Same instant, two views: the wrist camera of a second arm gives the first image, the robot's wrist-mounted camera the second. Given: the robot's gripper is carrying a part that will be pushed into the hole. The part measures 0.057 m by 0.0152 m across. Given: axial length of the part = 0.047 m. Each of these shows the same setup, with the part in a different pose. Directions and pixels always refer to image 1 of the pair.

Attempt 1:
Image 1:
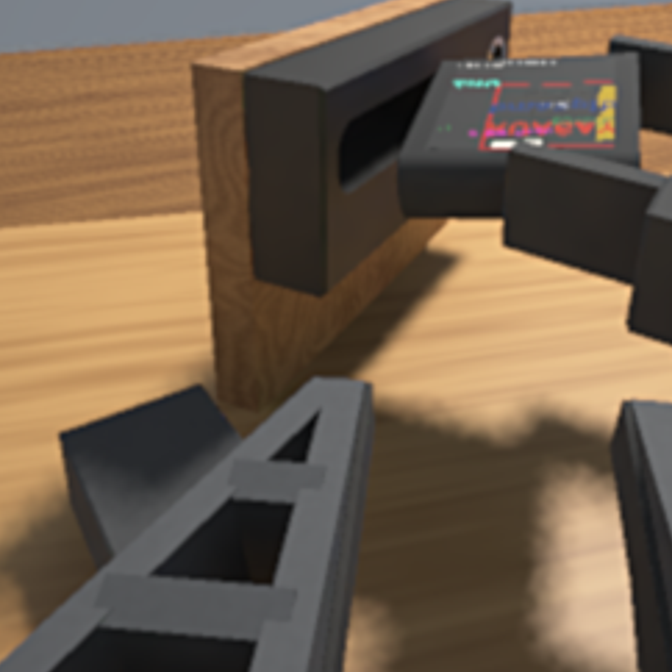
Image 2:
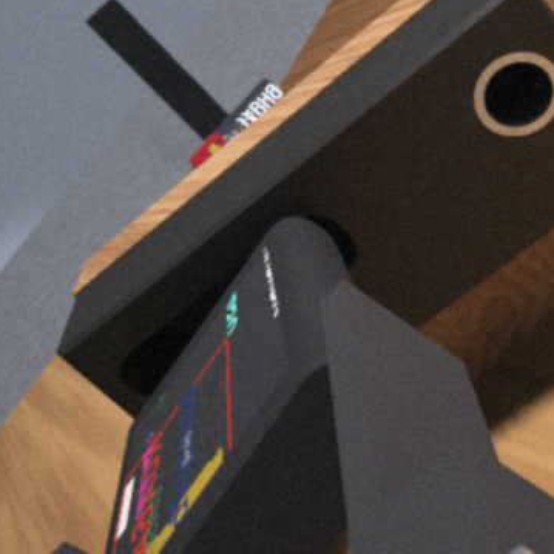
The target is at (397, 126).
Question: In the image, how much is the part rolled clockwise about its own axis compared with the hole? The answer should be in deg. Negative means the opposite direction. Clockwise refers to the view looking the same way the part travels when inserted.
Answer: -12

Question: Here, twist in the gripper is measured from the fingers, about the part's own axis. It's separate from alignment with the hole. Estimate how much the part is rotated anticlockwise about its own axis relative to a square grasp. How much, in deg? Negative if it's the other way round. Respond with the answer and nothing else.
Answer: 4

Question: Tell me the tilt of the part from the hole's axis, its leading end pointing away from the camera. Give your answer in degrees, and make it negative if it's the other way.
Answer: -7

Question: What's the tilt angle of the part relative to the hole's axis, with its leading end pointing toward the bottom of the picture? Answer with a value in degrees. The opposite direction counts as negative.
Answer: 10

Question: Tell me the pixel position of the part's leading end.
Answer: (427, 132)

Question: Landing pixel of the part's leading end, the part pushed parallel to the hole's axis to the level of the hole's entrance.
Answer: (396, 127)

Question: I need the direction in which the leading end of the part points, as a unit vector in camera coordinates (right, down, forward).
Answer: [-0.96, 0.00, 0.28]

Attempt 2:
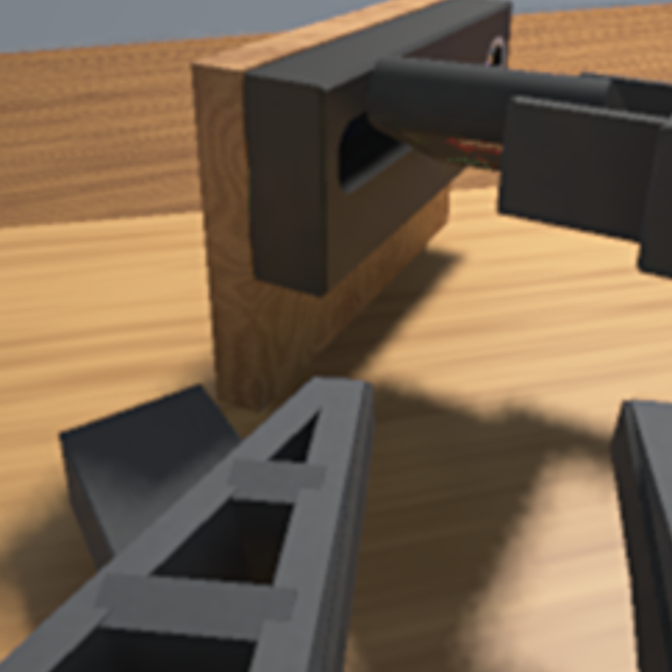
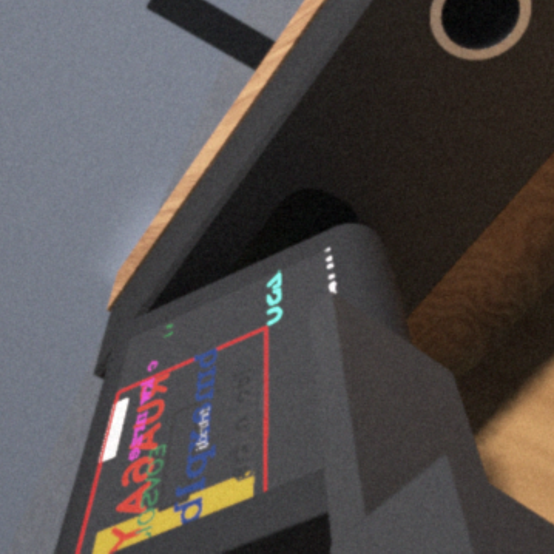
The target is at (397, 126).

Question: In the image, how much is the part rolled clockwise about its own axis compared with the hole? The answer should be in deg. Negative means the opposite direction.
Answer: 29

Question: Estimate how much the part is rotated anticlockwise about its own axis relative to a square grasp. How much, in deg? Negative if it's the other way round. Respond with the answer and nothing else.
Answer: -21

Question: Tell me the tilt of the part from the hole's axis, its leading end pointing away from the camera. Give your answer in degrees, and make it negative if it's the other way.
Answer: 0

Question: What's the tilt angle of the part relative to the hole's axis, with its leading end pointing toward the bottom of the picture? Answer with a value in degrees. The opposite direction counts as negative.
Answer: 2

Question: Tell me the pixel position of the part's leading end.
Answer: (417, 116)

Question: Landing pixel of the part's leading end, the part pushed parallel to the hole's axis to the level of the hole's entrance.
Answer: (402, 113)

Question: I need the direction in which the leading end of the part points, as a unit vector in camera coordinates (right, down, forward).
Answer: [-0.91, -0.16, 0.39]

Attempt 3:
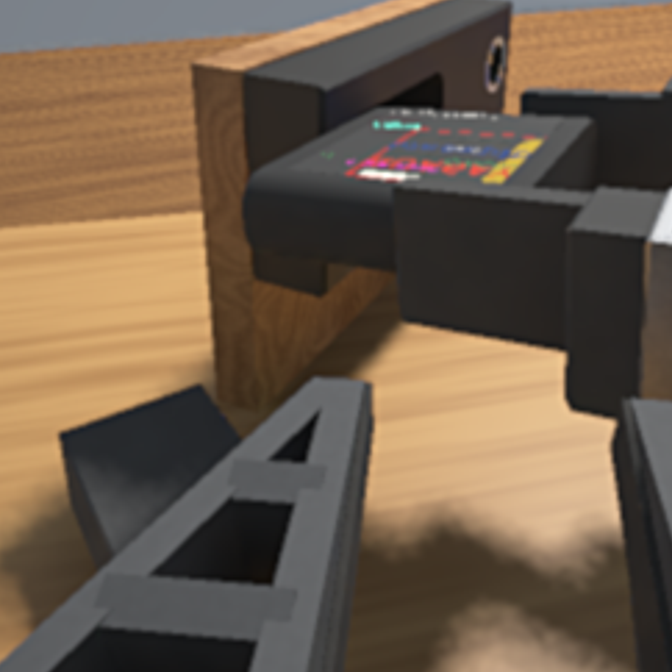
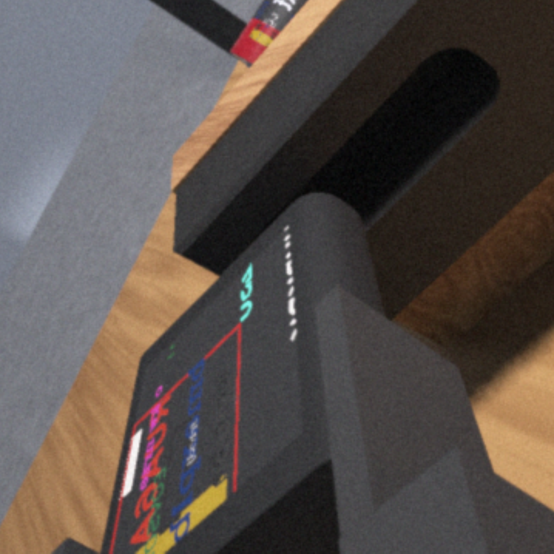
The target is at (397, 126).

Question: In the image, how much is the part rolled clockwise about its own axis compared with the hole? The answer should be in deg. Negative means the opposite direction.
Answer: 1

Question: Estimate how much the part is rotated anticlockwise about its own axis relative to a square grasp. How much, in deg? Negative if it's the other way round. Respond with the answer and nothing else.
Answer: 0

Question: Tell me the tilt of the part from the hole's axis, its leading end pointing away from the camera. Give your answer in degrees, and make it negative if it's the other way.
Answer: 2

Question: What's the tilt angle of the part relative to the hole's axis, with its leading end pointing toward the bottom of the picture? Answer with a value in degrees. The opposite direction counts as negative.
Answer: 5

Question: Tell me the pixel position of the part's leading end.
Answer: (328, 171)

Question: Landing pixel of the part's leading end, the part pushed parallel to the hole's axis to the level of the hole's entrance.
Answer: (323, 170)

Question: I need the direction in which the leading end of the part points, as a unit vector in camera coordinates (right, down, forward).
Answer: [-0.90, -0.09, 0.42]

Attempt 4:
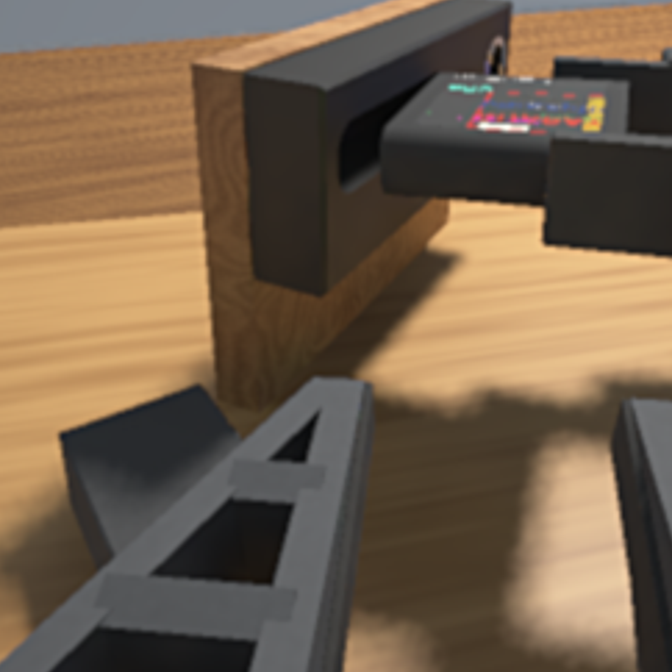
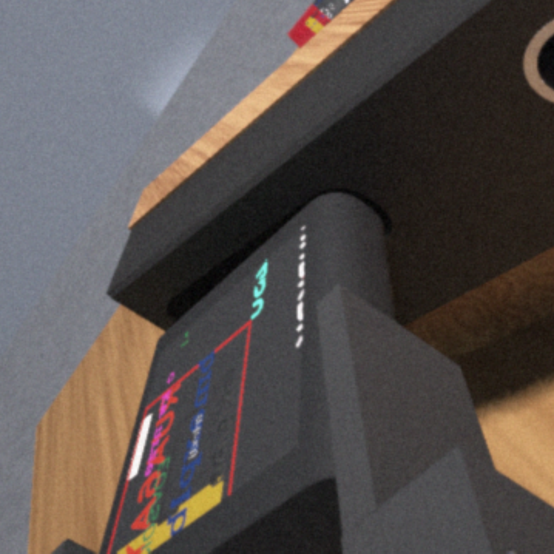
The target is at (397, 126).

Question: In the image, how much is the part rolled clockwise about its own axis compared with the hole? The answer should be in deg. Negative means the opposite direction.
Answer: 0

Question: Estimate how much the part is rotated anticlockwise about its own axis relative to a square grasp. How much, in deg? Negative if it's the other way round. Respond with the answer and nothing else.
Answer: 0

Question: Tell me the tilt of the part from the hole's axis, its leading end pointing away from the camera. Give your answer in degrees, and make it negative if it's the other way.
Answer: -8

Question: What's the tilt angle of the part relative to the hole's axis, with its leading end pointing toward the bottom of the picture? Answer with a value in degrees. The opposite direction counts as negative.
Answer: 6

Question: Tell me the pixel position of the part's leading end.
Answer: (416, 127)

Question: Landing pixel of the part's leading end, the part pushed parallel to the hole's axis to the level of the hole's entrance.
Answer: (397, 124)

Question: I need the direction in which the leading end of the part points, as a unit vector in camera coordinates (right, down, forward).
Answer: [-0.96, -0.08, 0.26]

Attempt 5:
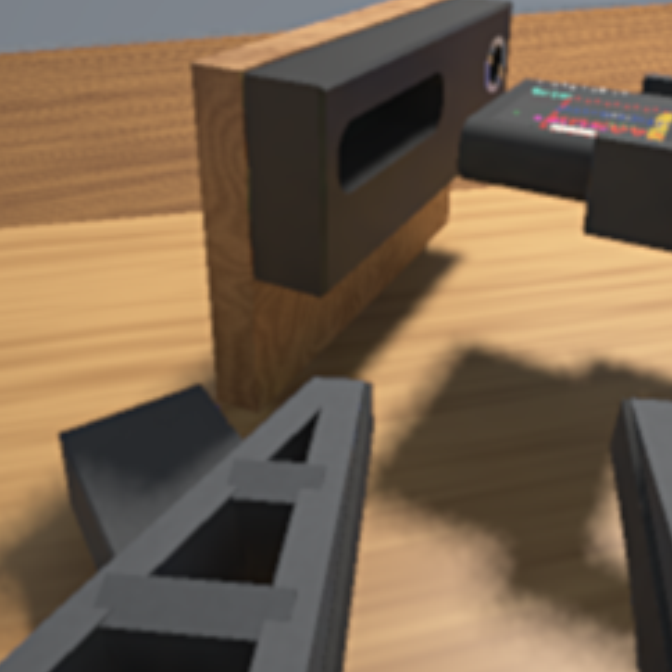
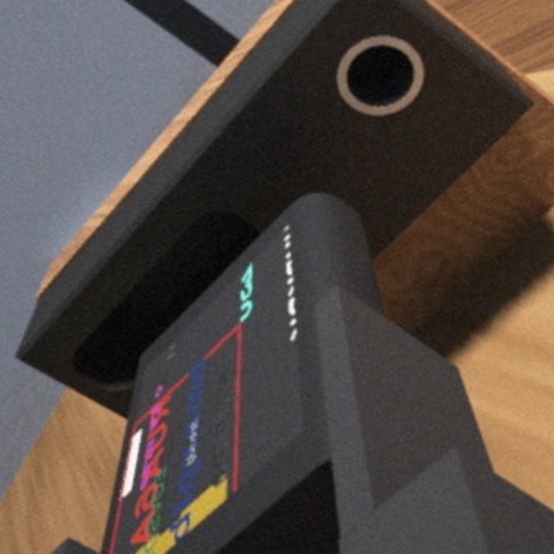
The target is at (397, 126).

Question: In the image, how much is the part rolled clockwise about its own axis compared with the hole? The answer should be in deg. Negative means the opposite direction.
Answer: 1

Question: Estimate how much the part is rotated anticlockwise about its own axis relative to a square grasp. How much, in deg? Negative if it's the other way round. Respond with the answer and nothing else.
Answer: 0

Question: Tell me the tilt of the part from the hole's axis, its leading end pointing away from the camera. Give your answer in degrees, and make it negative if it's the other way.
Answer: 0

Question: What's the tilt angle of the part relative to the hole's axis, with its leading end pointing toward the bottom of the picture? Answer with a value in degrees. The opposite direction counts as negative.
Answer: 0

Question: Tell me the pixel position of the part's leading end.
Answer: (497, 124)

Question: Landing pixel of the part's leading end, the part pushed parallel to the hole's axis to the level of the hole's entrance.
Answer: (437, 114)

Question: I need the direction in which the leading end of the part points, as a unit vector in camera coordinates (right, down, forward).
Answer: [-0.90, -0.19, 0.38]
